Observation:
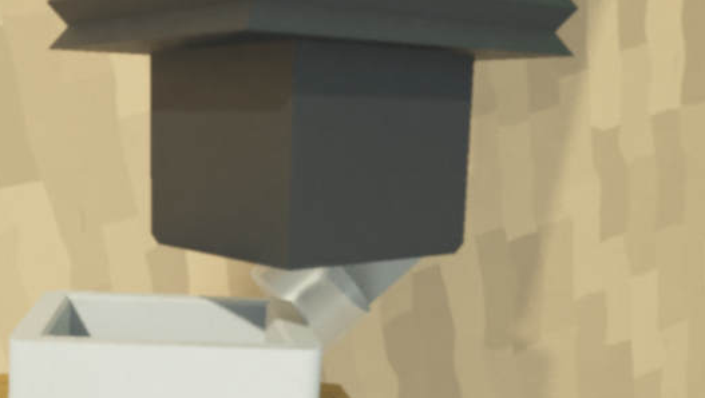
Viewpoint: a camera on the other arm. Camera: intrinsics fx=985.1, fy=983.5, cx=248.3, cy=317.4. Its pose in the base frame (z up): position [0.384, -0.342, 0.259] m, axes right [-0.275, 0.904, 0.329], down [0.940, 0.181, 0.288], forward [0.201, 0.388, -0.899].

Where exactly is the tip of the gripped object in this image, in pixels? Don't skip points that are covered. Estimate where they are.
(303, 249)
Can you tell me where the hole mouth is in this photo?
(168, 316)
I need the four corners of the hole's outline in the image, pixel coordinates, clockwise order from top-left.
(70, 294), (266, 301), (288, 342), (44, 334)
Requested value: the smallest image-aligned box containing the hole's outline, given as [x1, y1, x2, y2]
[44, 294, 288, 342]
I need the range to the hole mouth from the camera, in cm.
11.2 cm
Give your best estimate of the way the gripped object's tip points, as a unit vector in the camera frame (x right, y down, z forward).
[-0.02, 0.98, 0.20]
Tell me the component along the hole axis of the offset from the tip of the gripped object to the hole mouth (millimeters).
8.8 mm
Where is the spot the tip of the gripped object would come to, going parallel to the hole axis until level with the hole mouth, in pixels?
(298, 329)
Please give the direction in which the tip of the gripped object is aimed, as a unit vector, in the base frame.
[0.97, 0.24, 0.10]
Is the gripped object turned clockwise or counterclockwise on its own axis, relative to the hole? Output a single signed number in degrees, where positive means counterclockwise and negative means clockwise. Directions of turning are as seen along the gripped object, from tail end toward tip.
33
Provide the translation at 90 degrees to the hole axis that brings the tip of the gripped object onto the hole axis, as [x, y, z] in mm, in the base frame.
[3.4, -11.9, -8.6]
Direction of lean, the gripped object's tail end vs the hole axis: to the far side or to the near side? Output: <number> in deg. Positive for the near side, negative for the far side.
1
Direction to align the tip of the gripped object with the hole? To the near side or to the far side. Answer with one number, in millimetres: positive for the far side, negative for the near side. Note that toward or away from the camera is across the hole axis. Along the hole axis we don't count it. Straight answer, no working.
4.1
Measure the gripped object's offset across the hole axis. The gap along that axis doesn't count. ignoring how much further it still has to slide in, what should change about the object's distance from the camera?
make it farther
